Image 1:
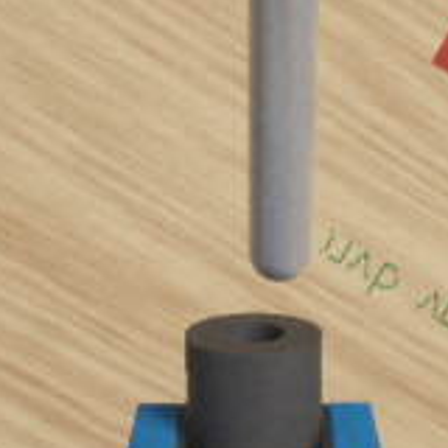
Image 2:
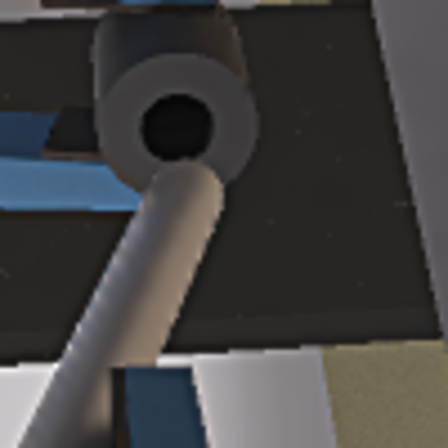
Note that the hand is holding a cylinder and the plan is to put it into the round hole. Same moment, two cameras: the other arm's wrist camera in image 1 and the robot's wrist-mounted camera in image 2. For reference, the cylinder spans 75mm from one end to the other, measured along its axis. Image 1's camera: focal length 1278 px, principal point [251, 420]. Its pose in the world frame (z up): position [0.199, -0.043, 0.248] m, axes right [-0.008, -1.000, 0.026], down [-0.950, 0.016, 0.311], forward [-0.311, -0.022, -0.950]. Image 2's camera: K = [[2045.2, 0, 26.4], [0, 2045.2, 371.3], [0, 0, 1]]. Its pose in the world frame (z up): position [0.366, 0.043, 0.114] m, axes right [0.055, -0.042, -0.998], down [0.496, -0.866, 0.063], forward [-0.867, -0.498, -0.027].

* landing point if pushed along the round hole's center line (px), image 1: [279, 329]
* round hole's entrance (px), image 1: [253, 332]
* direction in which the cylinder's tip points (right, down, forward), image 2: [0.26, -0.49, 0.83]
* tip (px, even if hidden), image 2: [192, 182]
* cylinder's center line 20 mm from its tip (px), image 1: [281, 128]
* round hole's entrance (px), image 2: [177, 128]
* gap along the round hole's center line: 6.8 mm
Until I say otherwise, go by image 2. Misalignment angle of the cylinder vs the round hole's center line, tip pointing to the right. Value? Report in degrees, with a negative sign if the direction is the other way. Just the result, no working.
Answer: +15
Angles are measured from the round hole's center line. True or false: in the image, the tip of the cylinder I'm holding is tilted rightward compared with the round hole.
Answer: True
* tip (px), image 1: [279, 277]
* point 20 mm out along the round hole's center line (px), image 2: [189, 207]
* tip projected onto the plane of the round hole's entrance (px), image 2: [188, 156]
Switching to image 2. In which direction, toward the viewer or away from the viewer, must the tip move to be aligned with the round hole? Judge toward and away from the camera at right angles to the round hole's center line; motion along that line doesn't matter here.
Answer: toward
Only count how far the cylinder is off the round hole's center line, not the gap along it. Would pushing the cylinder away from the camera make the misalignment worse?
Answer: Yes
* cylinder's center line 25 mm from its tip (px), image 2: [143, 288]
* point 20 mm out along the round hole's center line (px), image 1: [252, 175]
